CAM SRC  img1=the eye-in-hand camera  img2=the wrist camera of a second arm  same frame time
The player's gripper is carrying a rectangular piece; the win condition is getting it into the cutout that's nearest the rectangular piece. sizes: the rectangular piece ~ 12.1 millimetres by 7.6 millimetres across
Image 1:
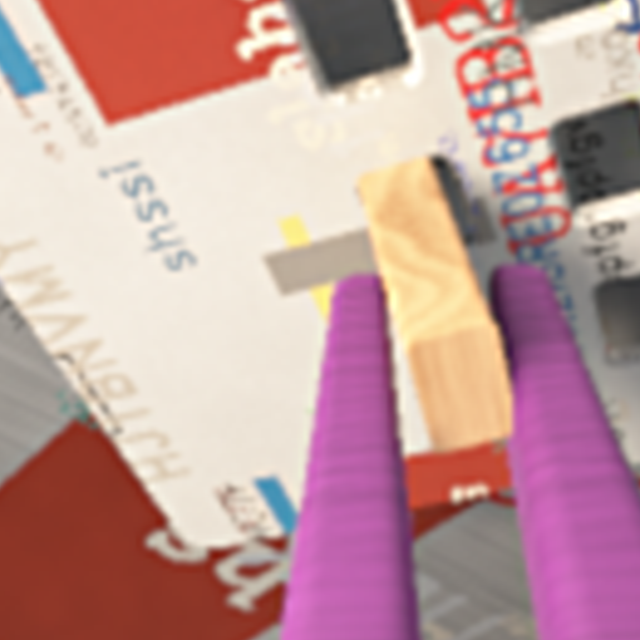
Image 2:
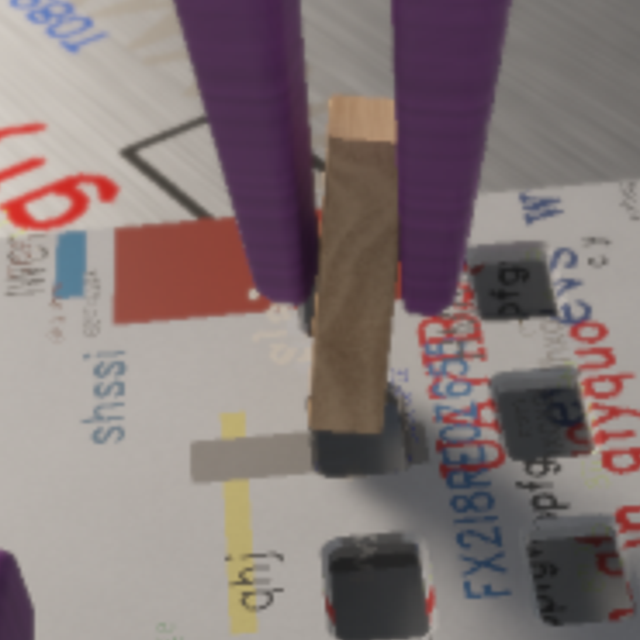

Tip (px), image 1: (405, 216)
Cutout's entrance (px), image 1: (420, 215)
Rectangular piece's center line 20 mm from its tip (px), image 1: (440, 323)
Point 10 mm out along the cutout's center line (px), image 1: (428, 283)
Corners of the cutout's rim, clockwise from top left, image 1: (360, 180), (446, 155), (477, 249), (396, 270)
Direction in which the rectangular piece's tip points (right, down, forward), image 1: [-0.03, -0.59, 0.80]
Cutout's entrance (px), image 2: (359, 429)
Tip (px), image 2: (345, 404)
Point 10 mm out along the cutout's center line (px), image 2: (354, 351)
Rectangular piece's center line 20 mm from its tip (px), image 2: (360, 220)
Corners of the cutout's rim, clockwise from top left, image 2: (312, 392), (396, 385), (408, 467), (320, 475)
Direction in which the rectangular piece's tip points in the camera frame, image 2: [-0.07, 0.82, 0.57]
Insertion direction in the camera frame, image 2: [0.06, 0.68, 0.73]
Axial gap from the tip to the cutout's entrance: 0.18 cm
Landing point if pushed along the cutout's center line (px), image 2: (346, 417)
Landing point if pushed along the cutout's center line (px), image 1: (403, 204)

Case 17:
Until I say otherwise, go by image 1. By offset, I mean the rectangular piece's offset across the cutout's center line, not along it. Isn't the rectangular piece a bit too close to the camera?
Yes

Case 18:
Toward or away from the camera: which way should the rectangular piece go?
Away from the camera

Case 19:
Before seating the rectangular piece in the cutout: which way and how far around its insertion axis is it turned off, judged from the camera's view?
clockwise 4°

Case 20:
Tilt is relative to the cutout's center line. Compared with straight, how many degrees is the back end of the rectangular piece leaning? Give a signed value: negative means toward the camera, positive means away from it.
-12°

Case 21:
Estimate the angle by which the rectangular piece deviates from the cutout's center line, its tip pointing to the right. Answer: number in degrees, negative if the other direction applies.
-6

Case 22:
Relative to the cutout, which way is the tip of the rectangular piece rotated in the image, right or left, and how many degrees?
Left, 6 degrees

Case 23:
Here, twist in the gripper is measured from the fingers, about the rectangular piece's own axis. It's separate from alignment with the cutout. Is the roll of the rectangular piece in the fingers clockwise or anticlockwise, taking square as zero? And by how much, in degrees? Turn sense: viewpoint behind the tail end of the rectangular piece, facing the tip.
Anticlockwise, 12 degrees
